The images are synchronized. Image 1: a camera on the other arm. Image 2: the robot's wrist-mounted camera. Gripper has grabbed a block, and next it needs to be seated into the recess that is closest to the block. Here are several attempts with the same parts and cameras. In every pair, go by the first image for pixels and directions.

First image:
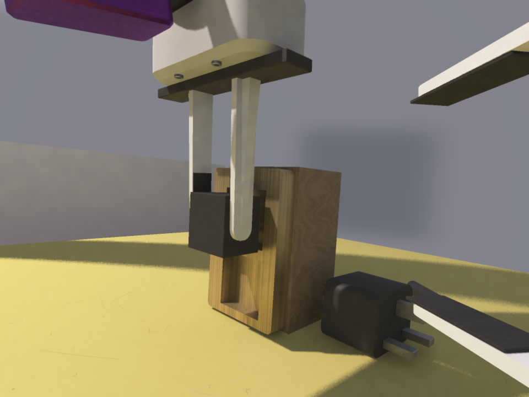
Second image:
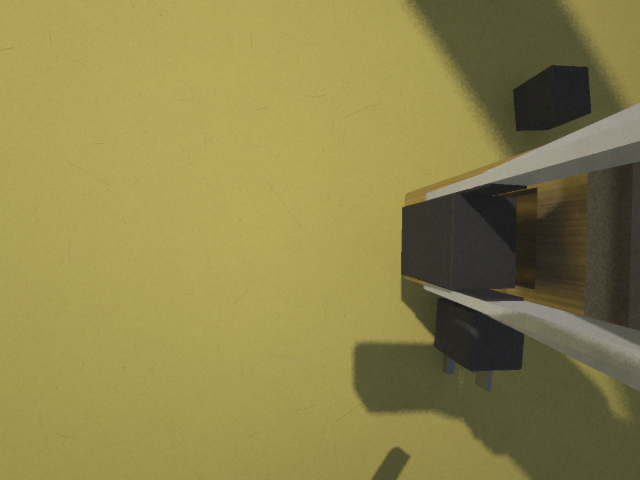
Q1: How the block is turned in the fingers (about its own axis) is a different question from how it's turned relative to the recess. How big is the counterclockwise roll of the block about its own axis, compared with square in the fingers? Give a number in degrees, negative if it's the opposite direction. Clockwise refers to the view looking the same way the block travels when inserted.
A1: 0

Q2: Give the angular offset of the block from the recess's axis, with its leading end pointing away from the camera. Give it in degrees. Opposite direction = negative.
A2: 0
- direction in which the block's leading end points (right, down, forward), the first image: [0.69, 0.00, 0.72]
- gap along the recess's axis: 3.9 mm

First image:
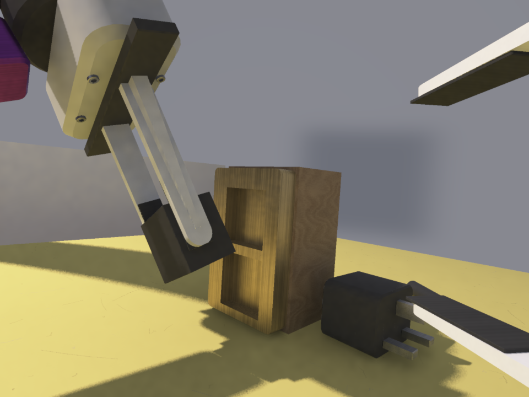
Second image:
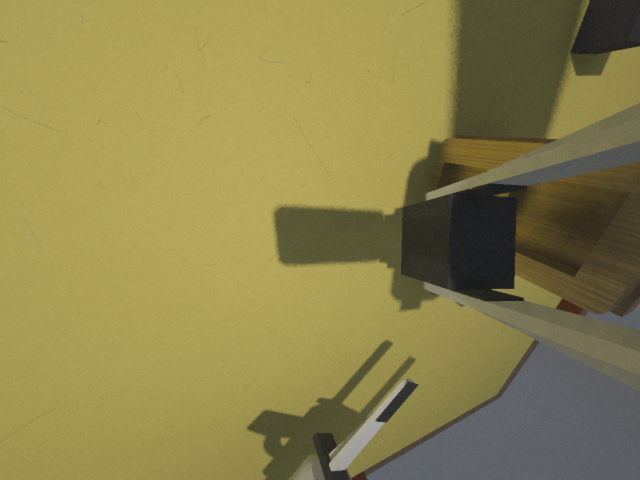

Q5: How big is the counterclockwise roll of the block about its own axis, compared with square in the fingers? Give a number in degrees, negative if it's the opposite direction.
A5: 0

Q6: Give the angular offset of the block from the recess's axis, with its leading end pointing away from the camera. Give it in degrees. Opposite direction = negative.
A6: -4
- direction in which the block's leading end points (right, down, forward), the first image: [0.70, -0.25, 0.67]
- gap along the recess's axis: 32.8 mm

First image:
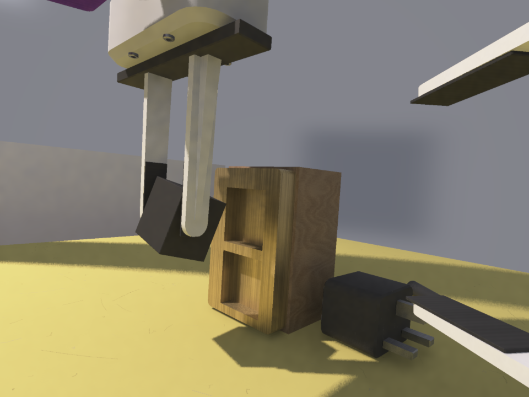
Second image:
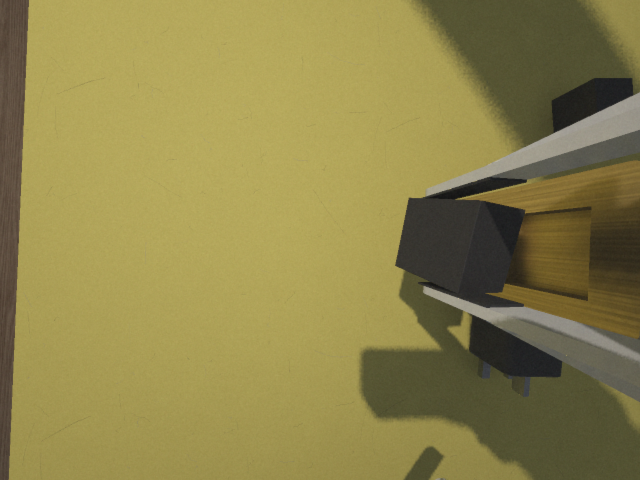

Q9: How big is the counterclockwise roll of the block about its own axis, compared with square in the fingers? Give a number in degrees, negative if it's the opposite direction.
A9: -11
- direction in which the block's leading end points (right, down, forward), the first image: [0.68, 0.27, 0.68]
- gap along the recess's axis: 30.7 mm
